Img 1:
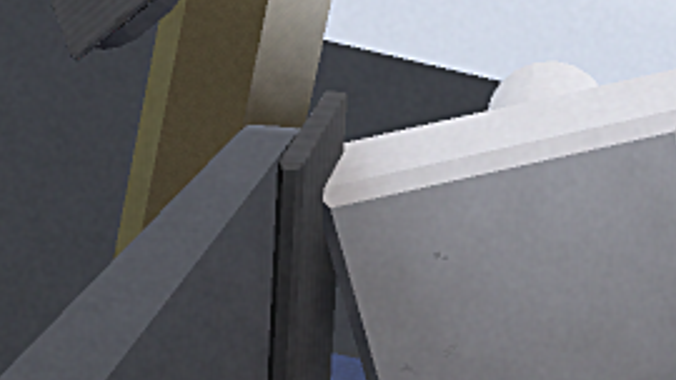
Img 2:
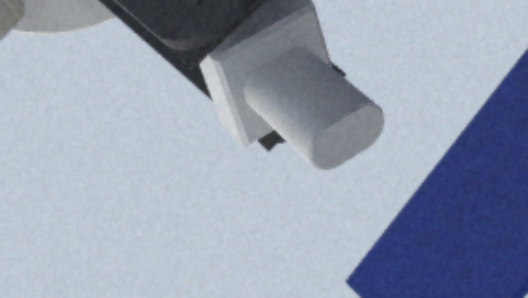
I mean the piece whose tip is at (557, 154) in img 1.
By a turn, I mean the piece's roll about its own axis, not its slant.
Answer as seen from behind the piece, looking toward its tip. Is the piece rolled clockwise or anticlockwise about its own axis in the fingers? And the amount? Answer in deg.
anticlockwise, 18°
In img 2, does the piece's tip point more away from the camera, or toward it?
toward
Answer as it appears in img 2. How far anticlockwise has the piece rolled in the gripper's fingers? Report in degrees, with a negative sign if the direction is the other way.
-18
